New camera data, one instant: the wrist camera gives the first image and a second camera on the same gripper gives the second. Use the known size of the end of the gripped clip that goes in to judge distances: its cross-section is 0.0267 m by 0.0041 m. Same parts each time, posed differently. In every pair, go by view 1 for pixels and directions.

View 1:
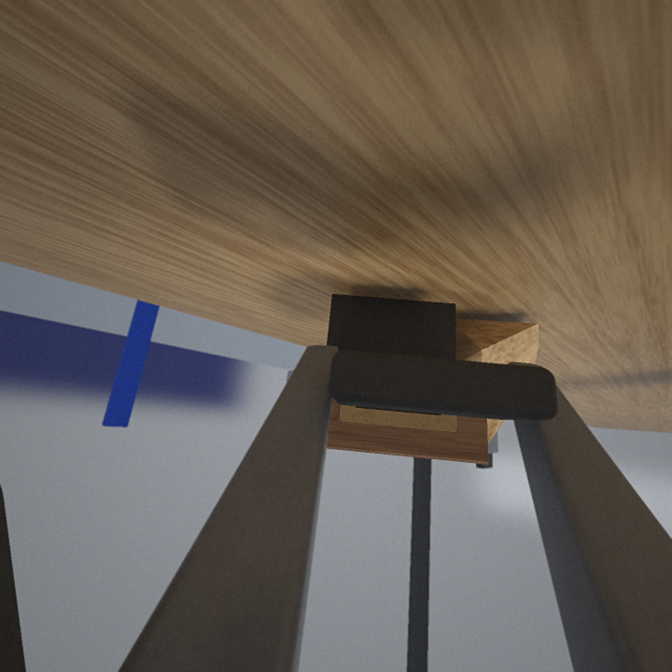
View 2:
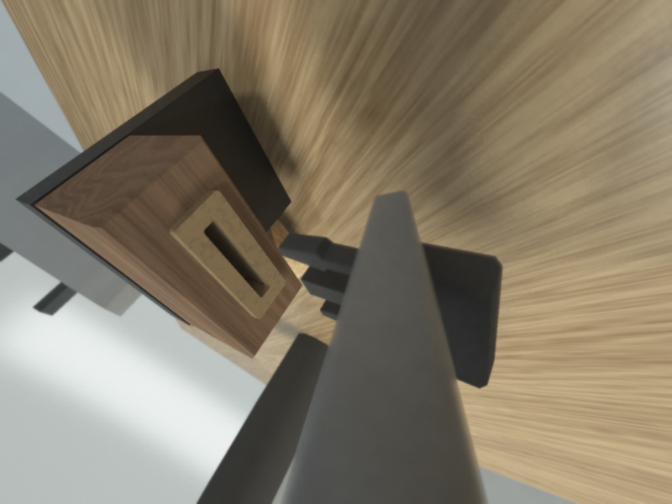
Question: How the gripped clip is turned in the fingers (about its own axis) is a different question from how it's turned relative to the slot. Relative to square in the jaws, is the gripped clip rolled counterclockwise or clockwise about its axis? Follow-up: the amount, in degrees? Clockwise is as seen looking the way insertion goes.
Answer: 0°
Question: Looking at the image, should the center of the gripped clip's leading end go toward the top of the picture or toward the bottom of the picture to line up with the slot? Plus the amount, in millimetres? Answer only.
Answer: 0 mm
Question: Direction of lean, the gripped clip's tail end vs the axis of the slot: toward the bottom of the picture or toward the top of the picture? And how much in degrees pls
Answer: 0°
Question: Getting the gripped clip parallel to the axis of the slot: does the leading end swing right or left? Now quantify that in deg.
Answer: 0°
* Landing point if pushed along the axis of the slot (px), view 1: (390, 403)

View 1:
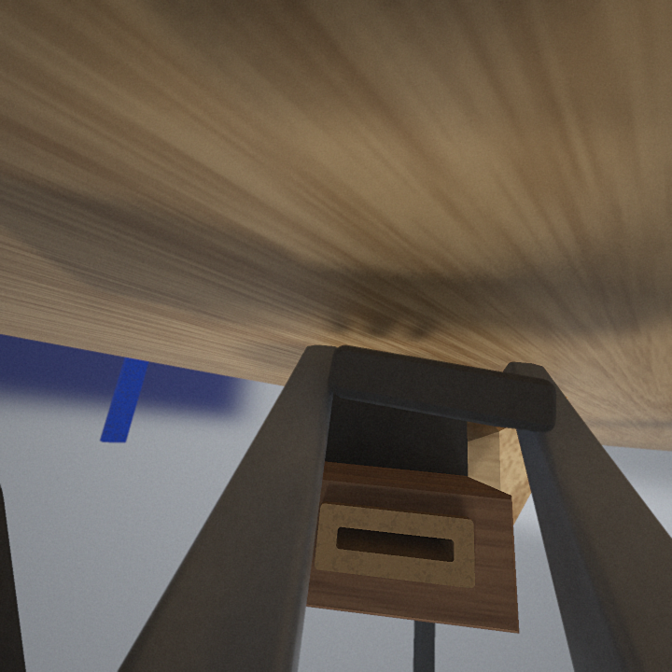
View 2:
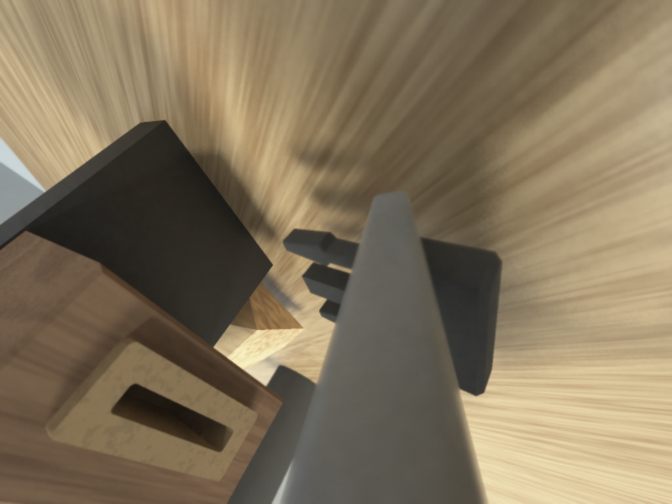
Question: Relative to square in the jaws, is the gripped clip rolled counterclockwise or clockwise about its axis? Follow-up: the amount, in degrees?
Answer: Clockwise, 5°
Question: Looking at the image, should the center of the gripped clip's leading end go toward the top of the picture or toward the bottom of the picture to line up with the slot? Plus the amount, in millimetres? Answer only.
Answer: Down, 33 mm
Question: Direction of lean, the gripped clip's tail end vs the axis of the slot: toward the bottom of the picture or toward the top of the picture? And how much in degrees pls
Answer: Down, 3°
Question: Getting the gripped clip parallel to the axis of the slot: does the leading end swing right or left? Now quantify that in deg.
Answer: 0°
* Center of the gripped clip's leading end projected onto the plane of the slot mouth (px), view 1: (399, 398)
